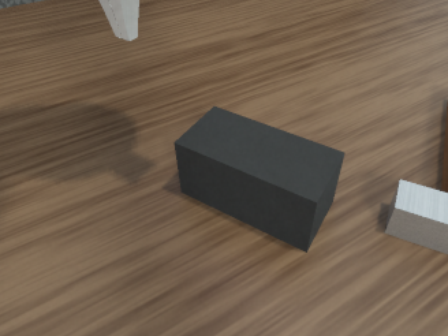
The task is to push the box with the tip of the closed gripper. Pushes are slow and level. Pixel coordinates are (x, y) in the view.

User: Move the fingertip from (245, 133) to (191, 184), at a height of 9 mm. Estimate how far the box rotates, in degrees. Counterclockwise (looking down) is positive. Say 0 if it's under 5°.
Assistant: 45
